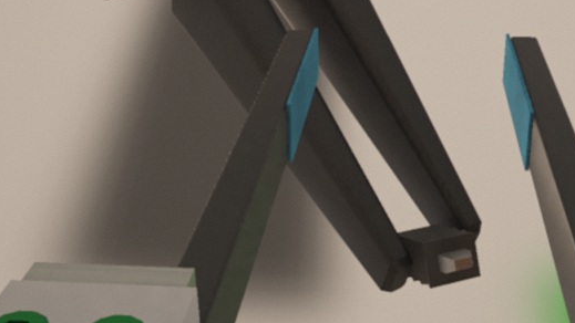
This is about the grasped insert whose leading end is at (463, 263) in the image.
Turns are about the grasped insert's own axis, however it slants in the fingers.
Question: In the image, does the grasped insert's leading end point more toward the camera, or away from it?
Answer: Toward
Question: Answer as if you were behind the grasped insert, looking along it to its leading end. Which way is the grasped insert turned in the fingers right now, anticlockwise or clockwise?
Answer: Anticlockwise
